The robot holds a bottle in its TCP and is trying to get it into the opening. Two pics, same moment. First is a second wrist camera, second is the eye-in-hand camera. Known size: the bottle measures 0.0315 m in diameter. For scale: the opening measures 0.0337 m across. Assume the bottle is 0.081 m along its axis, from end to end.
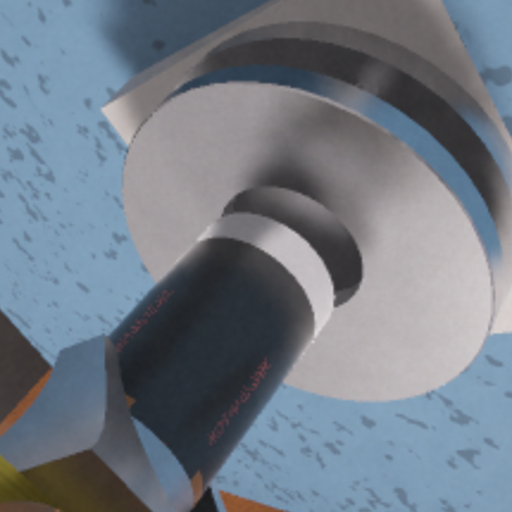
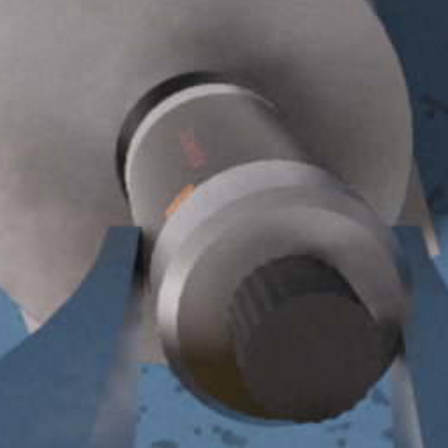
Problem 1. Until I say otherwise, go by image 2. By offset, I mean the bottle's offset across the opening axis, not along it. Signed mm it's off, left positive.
-1.0 mm

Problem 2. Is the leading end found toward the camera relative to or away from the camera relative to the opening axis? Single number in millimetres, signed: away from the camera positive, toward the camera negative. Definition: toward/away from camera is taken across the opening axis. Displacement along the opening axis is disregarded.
-0.3

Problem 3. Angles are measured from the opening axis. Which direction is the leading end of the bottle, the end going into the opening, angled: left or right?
left

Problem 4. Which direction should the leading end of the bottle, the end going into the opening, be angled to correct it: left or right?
right
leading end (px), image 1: (269, 272)
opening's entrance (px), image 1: (289, 251)
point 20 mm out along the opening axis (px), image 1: (245, 315)
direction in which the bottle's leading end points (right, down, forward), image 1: [0.55, -0.67, 0.50]
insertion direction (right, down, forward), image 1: [0.51, -0.73, 0.45]
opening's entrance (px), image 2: (206, 160)
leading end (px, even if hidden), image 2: (213, 168)
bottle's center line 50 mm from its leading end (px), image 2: (263, 262)
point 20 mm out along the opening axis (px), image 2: (212, 190)
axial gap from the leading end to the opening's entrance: 7.8 mm
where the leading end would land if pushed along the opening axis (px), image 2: (211, 157)
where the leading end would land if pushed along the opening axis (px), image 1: (285, 248)

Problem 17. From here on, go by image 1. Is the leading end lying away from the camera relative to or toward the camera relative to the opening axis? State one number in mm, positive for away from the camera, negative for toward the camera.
-0.4

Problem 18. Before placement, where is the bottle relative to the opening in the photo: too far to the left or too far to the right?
It's too far to the left.

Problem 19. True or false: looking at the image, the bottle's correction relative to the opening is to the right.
True
